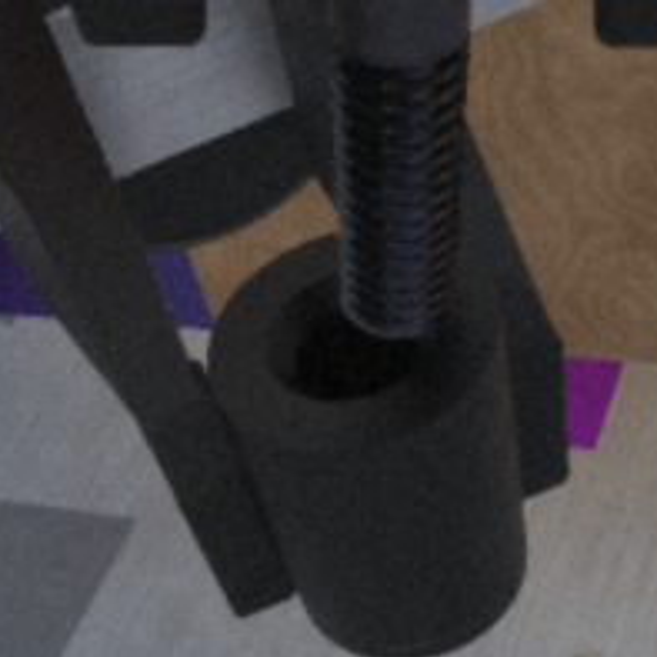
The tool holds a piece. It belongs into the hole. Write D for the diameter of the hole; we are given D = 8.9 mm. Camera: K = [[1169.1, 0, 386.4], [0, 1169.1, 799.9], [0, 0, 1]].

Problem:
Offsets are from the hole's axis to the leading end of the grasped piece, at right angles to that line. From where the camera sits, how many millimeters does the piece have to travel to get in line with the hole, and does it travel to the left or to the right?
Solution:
4 mm, to the left

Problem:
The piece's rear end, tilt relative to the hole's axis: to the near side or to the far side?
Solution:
near side

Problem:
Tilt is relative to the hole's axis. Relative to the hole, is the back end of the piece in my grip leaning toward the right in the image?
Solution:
Yes

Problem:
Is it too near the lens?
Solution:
No

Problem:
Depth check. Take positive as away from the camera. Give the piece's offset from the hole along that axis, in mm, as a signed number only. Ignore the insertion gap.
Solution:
+1

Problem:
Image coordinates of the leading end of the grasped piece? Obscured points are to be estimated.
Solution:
(397, 299)

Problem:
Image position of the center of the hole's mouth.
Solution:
(350, 333)

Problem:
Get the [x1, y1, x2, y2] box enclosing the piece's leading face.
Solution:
[342, 258, 453, 342]

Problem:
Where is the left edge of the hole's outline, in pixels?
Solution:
(289, 350)

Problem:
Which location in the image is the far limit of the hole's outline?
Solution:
(341, 289)

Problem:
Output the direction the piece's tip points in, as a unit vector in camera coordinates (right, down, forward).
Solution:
[0.00, 0.39, 0.92]

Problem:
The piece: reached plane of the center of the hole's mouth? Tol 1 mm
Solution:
yes

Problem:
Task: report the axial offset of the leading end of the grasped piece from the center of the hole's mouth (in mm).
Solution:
1 mm

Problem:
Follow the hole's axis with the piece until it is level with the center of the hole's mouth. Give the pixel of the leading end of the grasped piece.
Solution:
(399, 308)

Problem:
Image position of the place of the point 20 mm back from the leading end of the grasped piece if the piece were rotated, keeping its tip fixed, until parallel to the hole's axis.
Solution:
(335, 2)
